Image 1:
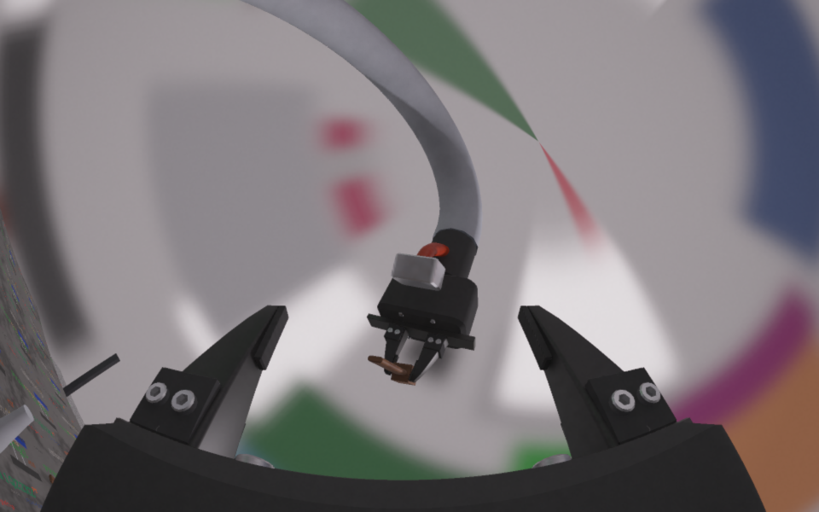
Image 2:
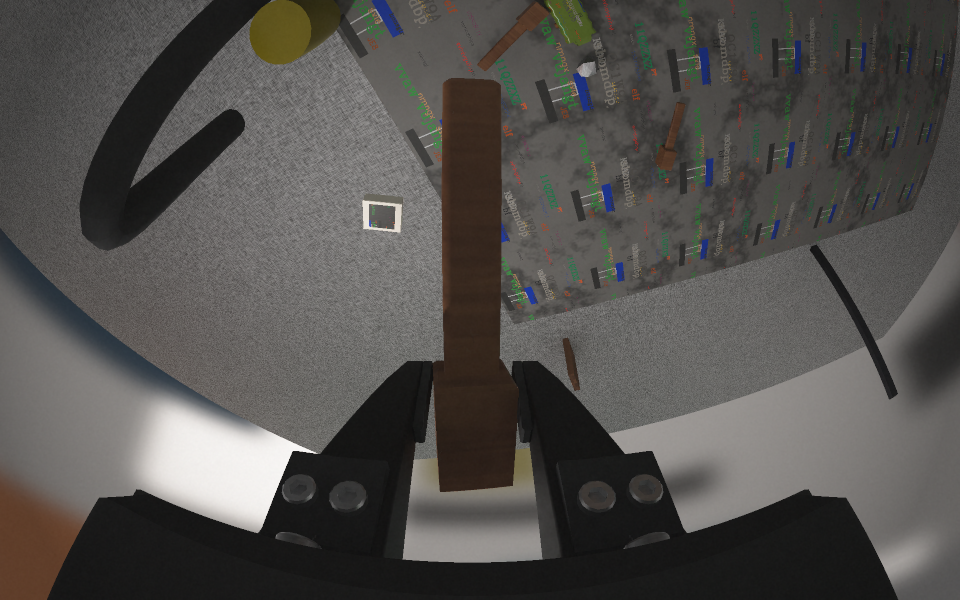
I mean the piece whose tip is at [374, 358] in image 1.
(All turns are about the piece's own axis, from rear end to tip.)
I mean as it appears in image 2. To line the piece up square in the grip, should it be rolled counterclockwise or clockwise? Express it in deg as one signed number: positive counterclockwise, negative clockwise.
7
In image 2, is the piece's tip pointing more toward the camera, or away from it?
away
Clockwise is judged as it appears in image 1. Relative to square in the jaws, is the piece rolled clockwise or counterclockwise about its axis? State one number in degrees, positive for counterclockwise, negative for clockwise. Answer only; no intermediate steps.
7
